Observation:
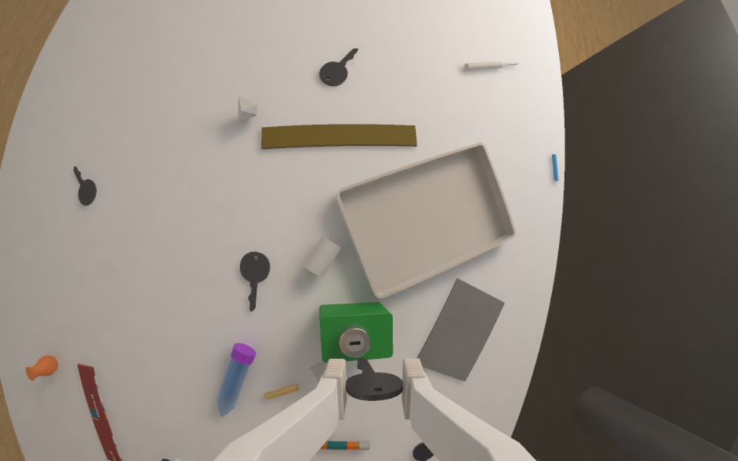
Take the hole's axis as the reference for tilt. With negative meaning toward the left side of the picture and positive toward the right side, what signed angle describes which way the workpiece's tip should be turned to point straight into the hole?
+3.0°
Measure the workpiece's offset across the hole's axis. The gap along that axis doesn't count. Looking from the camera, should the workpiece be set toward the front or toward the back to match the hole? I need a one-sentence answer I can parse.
It should be set toward the back.
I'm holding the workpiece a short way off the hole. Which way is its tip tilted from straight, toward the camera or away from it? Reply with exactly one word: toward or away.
away
